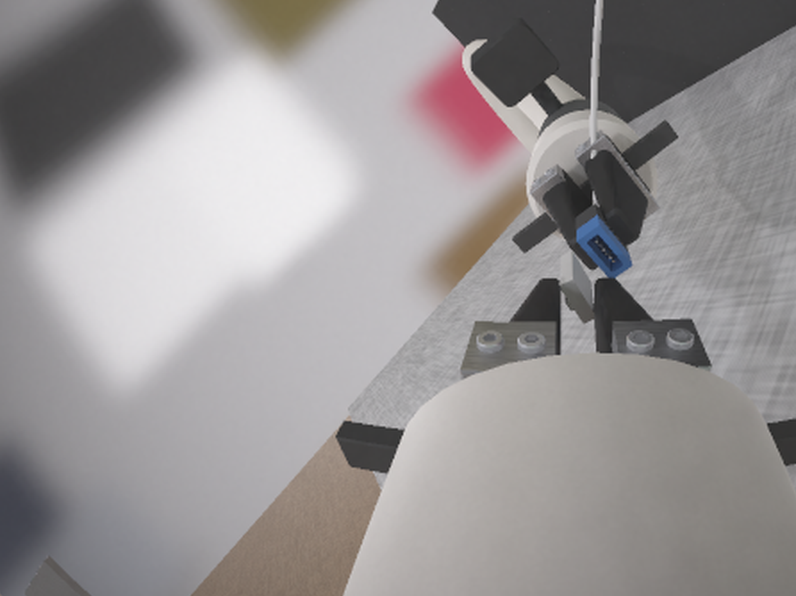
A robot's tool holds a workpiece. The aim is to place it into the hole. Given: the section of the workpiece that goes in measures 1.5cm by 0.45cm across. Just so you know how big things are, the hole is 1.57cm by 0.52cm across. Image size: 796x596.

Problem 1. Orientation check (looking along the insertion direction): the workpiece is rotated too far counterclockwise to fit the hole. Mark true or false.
False
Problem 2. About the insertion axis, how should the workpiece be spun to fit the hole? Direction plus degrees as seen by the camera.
CCW 10°
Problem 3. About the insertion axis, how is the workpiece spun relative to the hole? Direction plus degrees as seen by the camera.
CW 10°
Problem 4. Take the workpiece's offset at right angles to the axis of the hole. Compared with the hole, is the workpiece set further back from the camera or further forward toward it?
Further back
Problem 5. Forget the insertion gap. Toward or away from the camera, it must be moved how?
Toward the camera
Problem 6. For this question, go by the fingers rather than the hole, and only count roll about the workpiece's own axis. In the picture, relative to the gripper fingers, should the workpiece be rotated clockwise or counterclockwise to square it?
It should be rotated clockwise.
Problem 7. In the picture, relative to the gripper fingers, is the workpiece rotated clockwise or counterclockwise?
It's rotated counterclockwise.
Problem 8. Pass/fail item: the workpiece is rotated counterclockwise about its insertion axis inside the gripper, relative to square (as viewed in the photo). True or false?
True
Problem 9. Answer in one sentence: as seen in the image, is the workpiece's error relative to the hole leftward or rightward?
Its error is leftward.
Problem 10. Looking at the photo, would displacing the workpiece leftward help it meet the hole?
No
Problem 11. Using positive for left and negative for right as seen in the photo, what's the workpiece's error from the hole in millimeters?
+10.9 mm
